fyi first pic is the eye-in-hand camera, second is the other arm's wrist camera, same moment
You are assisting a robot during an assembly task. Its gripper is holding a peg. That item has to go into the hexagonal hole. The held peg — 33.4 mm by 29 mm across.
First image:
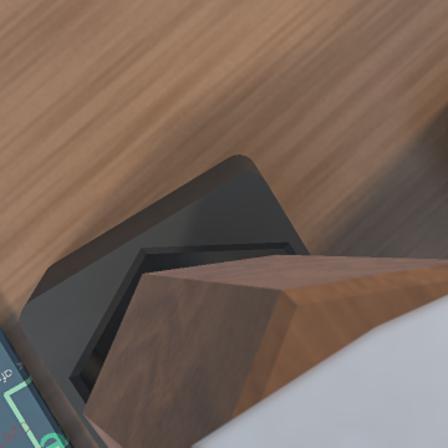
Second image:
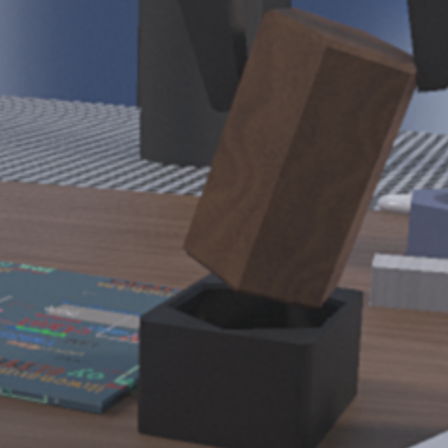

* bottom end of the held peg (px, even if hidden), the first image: (221, 385)
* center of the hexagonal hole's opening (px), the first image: (218, 369)
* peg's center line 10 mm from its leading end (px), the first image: (247, 395)
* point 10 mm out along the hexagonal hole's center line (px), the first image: (221, 395)
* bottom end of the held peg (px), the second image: (260, 271)
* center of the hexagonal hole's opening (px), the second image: (257, 304)
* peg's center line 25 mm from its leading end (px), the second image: (303, 157)
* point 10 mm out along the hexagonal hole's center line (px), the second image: (259, 256)
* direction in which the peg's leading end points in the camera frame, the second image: [-0.35, 0.89, 0.28]
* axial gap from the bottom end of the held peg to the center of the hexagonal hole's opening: 6.8 mm
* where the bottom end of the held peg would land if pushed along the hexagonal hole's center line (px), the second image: (259, 304)
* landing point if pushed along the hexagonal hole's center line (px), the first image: (219, 368)
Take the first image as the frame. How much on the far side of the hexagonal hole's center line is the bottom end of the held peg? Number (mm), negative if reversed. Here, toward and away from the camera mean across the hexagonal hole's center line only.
-0.1
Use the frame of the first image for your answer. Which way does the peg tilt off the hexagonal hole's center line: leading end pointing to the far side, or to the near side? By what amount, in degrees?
8.2° to the far side
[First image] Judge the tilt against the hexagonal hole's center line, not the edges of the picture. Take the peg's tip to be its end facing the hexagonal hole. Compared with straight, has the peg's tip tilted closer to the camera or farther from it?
Farther from the camera.
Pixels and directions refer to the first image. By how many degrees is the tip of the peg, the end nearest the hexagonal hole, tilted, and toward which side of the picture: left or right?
15.6° to the left
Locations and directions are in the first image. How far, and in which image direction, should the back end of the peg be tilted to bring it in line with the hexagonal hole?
15.6° to the left
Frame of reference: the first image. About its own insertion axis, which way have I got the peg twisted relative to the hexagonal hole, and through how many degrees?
Counterclockwise, through 3.8 degrees.
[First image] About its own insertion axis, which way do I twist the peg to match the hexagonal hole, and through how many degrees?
Clockwise, through 3.8 degrees.
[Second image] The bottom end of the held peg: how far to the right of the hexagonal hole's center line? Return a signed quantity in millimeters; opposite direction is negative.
0.3
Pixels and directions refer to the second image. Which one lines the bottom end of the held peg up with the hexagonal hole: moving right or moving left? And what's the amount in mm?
0.3 mm left
